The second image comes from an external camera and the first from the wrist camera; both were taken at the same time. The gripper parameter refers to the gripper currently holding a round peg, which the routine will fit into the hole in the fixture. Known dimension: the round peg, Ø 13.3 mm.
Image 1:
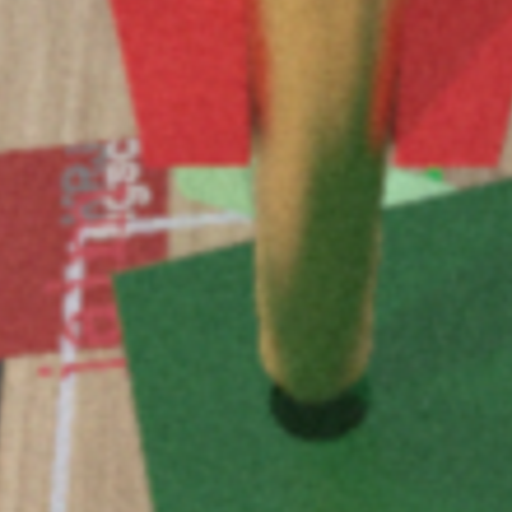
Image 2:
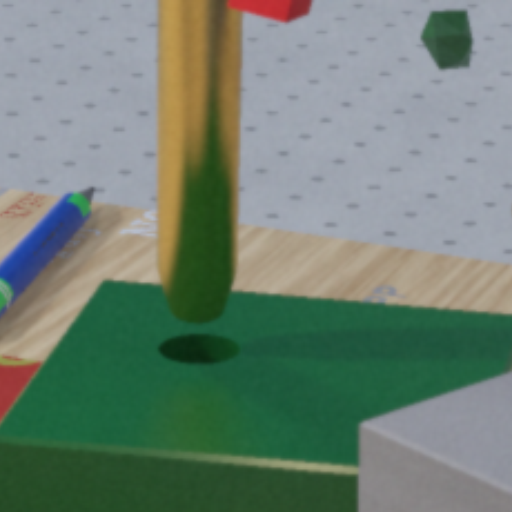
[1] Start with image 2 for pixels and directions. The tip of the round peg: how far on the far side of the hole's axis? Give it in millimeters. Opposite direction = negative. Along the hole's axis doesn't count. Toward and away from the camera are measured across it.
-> -1

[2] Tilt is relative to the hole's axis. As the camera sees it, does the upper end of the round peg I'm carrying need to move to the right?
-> No

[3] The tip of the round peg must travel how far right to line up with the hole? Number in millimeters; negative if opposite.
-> 0

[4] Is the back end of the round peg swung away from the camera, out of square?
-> No
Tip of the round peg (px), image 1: [314, 369]
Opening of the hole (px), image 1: [320, 397]
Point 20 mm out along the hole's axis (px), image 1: [303, 308]
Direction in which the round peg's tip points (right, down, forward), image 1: [-0.02, 0.46, 0.89]
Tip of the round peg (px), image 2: [196, 308]
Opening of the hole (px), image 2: [199, 348]
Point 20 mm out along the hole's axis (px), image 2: [197, 236]
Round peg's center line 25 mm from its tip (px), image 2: [198, 179]
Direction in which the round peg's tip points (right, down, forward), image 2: [-0.11, 0.73, 0.67]
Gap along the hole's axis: 8 mm
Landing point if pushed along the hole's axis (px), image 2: [197, 350]
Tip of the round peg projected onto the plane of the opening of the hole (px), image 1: [320, 401]

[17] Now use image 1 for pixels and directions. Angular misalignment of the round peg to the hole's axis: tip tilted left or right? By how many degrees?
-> 5° left
